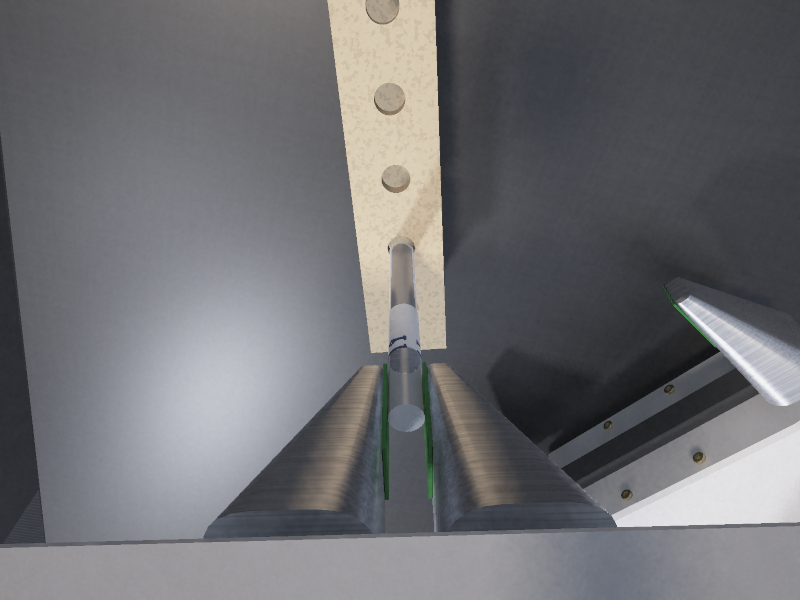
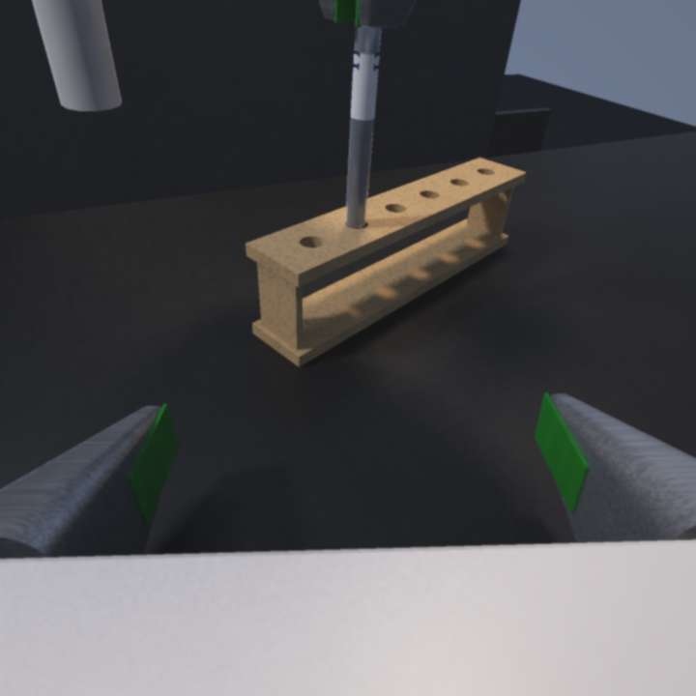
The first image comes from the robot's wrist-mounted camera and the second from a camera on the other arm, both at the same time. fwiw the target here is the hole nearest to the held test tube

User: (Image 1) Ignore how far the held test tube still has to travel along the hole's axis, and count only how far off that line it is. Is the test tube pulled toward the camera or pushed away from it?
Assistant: pushed

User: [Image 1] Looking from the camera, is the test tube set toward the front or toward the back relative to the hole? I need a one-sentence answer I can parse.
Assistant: It is set toward the back.
